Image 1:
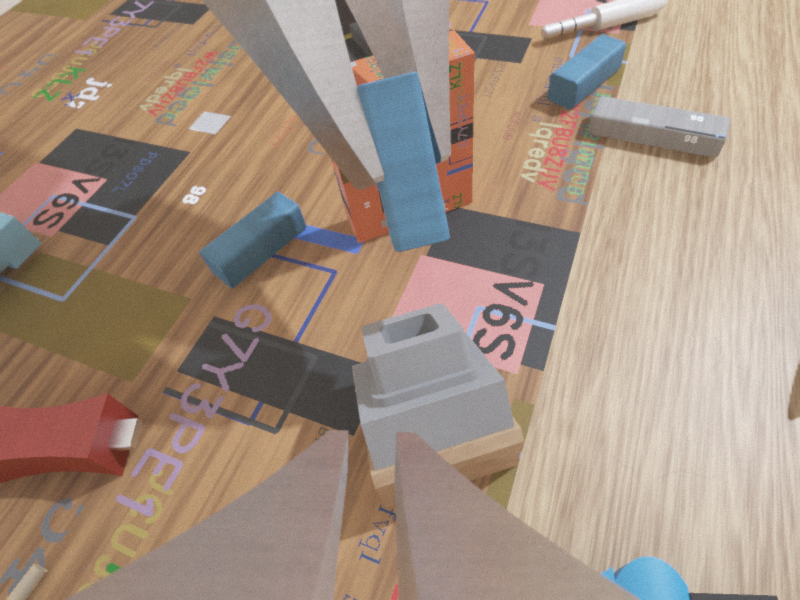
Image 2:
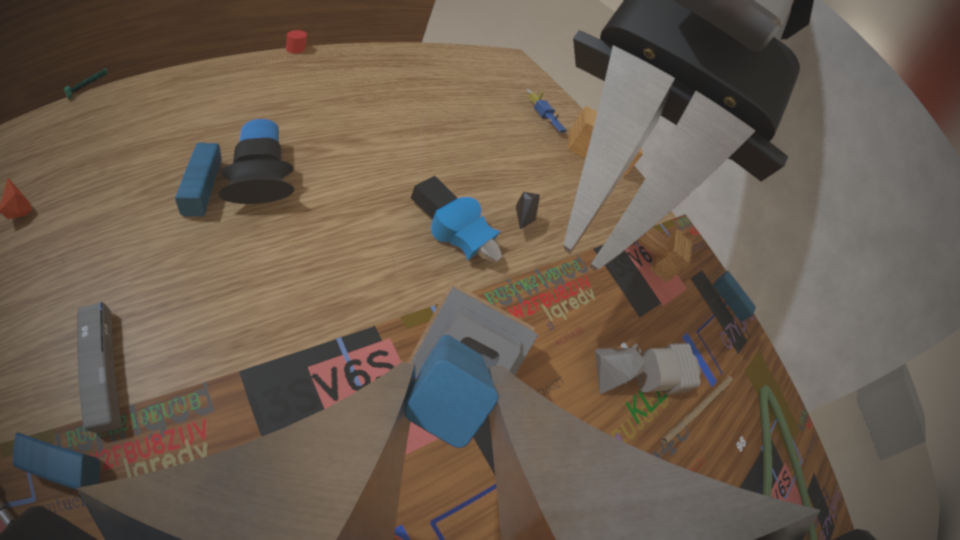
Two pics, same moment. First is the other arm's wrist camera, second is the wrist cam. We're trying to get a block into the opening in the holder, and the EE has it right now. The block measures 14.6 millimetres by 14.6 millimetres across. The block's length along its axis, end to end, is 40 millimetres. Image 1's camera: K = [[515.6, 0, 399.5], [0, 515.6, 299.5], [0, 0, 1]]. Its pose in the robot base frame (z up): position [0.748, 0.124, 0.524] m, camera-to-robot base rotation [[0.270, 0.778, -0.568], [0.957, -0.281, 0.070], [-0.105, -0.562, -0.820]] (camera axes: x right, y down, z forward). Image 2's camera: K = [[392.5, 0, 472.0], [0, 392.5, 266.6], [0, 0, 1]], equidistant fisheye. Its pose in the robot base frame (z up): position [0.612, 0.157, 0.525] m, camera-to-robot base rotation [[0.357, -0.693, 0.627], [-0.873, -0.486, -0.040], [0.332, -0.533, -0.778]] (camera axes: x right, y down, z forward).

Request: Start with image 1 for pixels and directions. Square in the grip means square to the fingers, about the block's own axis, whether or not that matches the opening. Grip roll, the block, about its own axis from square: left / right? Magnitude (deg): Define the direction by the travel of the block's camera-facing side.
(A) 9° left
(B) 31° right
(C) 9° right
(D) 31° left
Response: D

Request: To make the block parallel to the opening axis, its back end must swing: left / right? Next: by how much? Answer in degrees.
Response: Left, 1°

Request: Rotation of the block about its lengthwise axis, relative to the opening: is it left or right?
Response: Left

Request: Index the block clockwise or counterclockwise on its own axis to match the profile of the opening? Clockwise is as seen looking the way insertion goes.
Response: Counterclockwise

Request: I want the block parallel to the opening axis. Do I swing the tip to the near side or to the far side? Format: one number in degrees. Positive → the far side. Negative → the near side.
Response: -3

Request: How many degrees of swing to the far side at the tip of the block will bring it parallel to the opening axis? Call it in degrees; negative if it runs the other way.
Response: -3

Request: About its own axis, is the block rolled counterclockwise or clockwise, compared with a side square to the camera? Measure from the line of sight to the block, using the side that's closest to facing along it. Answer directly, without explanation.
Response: Counterclockwise
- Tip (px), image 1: [419, 240]
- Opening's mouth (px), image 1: [408, 327]
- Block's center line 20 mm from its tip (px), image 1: [403, 164]
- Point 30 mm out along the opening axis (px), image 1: [380, 223]
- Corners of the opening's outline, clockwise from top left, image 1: [379, 326], [429, 312], [441, 329], [385, 345]
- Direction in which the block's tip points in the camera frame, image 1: [0.22, 0.91, 0.34]
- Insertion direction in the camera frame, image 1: [0.25, 0.92, 0.30]
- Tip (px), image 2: [451, 365]
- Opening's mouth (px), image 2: [472, 362]
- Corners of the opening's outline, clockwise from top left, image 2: [464, 334], [502, 354], [481, 390], [443, 371]
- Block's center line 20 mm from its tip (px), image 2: [451, 381]
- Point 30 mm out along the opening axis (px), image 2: [477, 389]
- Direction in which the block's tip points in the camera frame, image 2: [-0.05, 0.05, 1.00]
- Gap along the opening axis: 23 mm
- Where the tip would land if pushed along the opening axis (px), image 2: [452, 348]
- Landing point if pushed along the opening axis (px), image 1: [439, 320]

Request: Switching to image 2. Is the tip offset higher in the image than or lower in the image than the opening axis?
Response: Higher
